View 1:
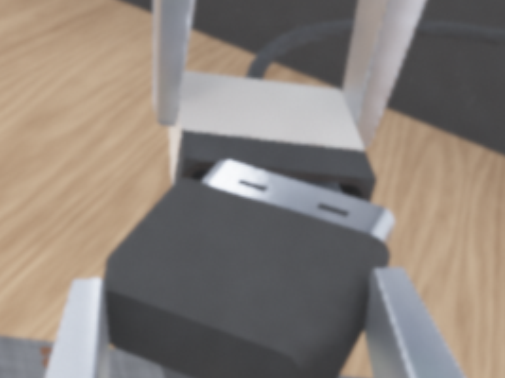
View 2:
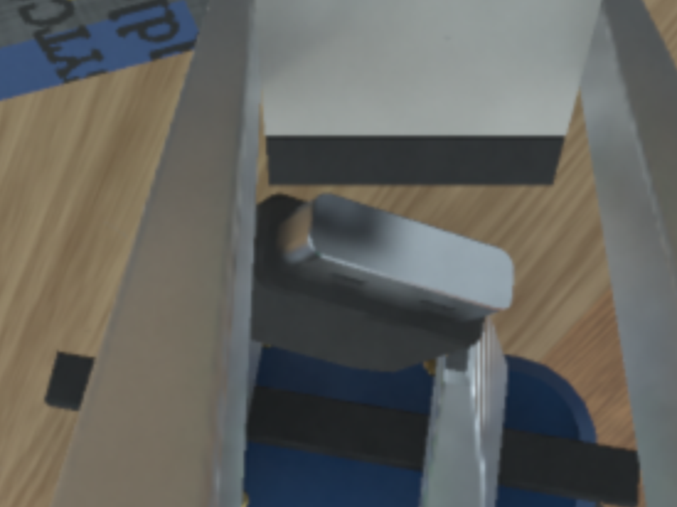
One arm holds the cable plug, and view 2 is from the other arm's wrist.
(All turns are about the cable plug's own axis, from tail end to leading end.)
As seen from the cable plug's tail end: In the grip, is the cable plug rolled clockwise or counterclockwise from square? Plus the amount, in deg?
3° clockwise

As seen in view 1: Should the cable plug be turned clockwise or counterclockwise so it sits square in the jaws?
Counterclockwise

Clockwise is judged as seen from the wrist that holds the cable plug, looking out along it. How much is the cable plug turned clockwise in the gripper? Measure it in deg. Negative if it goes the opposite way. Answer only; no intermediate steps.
3
